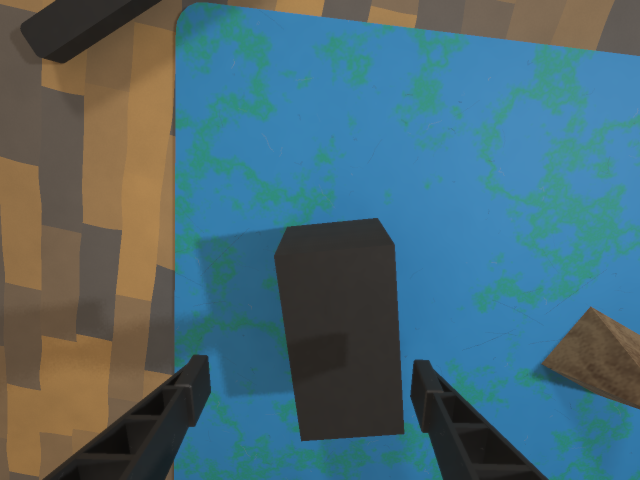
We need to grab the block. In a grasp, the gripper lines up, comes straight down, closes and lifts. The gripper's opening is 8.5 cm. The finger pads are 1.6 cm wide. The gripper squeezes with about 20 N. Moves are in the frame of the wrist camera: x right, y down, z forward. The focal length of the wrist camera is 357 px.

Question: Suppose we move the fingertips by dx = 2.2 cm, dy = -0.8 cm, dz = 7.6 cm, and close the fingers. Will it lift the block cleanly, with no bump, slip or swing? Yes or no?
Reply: Yes

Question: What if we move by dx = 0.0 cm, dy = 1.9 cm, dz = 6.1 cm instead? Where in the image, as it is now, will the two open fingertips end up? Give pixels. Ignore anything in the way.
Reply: (241, 366) and (384, 369)

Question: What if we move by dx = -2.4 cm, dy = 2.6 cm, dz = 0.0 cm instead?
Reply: (152, 434) and (353, 440)
